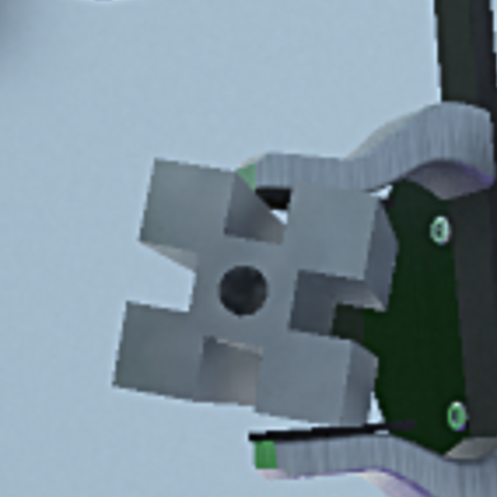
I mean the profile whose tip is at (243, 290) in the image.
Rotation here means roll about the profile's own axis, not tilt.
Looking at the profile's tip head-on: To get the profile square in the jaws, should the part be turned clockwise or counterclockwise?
counterclockwise

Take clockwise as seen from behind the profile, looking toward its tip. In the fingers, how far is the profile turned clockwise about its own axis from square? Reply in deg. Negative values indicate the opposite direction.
-14

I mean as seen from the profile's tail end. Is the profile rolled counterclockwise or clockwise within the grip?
counterclockwise
